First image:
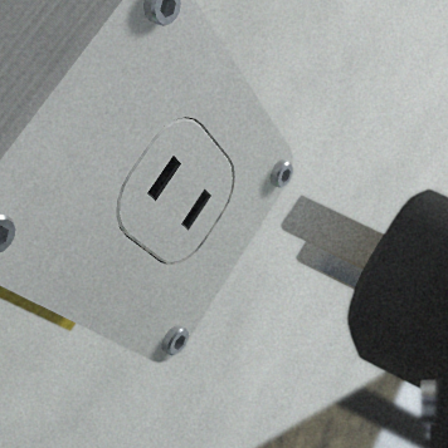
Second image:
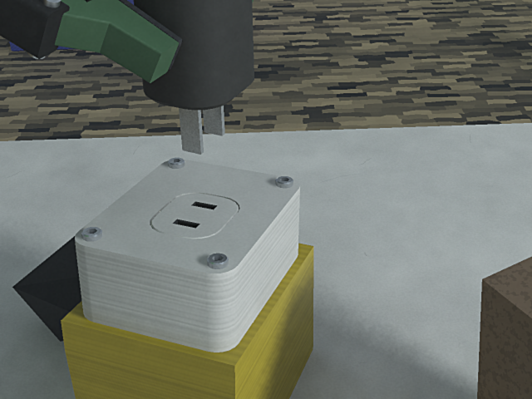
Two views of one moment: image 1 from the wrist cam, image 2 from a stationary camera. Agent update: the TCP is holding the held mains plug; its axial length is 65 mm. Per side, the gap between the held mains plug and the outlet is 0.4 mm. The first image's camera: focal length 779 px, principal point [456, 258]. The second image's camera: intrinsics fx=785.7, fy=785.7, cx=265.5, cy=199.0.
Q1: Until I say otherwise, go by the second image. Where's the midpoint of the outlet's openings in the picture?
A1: [195, 214]

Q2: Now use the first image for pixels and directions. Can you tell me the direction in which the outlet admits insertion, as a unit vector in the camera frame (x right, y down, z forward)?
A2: [-0.88, -0.39, 0.26]

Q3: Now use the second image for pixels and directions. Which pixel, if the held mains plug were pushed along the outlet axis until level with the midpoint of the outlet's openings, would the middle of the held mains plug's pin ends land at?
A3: [206, 213]

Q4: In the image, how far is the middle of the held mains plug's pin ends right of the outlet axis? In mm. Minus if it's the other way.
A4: 3

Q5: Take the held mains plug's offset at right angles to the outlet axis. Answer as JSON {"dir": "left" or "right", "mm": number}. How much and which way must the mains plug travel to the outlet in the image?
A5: {"dir": "left", "mm": 3}

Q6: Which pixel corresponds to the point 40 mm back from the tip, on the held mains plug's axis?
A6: [194, 10]

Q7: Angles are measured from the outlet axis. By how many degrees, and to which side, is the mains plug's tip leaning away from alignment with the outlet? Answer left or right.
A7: 2 degrees, right

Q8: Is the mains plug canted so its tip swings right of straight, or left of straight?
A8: Right

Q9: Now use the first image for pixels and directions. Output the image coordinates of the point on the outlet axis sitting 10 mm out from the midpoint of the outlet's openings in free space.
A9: [226, 216]

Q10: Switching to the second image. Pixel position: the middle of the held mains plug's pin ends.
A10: [204, 143]

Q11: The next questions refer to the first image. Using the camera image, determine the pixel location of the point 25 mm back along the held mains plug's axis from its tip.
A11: [429, 292]

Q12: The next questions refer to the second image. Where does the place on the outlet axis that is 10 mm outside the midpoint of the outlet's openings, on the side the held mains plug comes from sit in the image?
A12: [194, 185]

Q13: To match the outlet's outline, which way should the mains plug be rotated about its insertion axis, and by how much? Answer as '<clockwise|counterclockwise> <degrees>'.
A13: counterclockwise 5

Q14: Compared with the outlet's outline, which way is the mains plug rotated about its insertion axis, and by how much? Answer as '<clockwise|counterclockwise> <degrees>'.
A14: clockwise 5

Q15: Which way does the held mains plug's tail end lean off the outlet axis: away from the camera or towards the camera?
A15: towards

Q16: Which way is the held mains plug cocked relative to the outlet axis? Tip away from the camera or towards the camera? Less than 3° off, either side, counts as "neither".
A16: away

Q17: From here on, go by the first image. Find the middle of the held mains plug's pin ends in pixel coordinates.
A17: [297, 228]

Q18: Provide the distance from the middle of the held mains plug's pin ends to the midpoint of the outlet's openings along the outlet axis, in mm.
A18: 24 mm

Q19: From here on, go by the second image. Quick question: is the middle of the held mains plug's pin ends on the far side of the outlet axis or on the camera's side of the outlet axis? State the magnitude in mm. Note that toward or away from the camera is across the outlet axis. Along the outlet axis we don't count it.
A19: 0 mm

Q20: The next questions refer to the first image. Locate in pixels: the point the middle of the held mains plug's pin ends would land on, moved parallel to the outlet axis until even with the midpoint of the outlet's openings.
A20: [186, 177]

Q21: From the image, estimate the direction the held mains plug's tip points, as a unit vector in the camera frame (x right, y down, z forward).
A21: [-0.89, -0.42, 0.18]

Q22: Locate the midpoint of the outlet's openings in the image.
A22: [181, 194]
